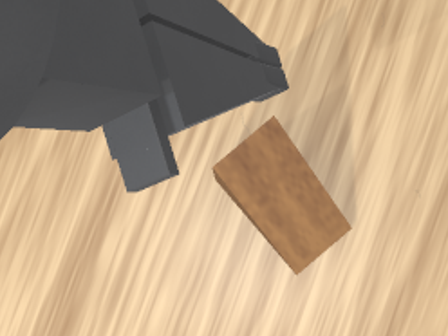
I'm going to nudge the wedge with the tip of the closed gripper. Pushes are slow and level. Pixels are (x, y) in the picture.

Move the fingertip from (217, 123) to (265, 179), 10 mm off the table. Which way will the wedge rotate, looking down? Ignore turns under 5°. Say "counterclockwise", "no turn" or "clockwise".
no turn
